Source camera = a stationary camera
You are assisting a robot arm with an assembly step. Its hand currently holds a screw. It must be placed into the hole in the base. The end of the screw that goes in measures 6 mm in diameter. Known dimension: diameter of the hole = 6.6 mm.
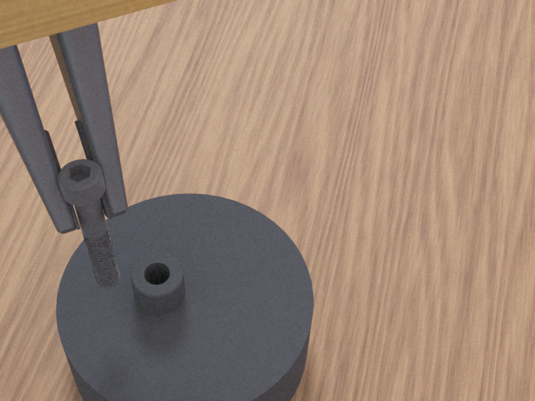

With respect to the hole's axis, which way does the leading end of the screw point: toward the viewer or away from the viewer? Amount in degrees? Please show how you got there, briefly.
Leading end at (108, 279)
30 mm back along its center line: (86, 198)
If it were straight, that would be at (92, 209)
The difference has a component of 12.2 px away from the viewer
At about 3.67 px/mm, that's 12.2 / 3.67 = 3.3 mm
Its upper end leans asin(3.3 / 30) = 6° that way, so its leading end points toward the viewer
Answer: toward, 6 deg

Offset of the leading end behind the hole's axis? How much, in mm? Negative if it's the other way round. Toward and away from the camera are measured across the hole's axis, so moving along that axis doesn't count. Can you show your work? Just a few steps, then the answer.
Leading end at (108, 279), hole at (157, 273)
Gap along the axis ≈ 4.1 mm
Pushed straight in, it lands at (110, 287)
Its miss has a component of 4.9 px toward the viewer
Scale that way ≈ 3.42 px/mm
Offset = 4.9 / 3.42 = 1.4 mm
Answer: -1.4

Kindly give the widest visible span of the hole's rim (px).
26 px

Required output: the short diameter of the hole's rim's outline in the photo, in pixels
22 px

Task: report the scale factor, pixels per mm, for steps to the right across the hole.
4.0

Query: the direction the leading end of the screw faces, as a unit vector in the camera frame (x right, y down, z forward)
[0.03, 0.66, 0.75]

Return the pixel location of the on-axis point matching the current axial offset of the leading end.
(155, 265)

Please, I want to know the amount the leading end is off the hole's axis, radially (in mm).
12.1 mm
